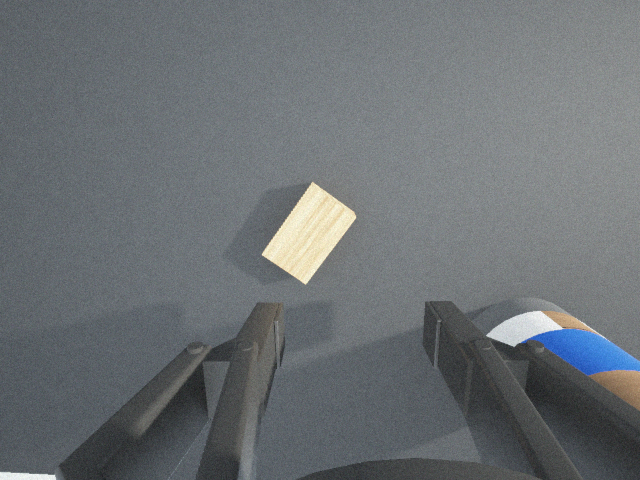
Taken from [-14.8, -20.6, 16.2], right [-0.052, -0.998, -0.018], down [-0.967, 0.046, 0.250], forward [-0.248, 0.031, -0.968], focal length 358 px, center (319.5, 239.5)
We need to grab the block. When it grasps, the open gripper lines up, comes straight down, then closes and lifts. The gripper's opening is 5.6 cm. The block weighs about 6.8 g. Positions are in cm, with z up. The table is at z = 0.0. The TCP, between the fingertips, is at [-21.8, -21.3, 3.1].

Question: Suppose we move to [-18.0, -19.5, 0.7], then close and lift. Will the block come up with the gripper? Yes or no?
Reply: Yes

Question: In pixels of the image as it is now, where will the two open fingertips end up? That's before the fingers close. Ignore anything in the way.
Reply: [243, 222] and [370, 220]

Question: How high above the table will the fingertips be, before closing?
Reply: 0.7 cm

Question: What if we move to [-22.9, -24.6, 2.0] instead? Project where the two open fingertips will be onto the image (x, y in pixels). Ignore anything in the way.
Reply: [364, 332] and [493, 331]

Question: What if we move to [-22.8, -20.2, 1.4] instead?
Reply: [264, 328] and [387, 327]

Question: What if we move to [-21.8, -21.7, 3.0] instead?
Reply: [293, 323] and [431, 322]

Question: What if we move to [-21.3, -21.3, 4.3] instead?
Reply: [279, 328] and [432, 327]

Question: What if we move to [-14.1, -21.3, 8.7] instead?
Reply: [222, 108] and [506, 103]

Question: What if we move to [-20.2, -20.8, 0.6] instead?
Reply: [277, 268] and [399, 266]

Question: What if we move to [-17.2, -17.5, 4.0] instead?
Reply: [164, 224] and [323, 222]
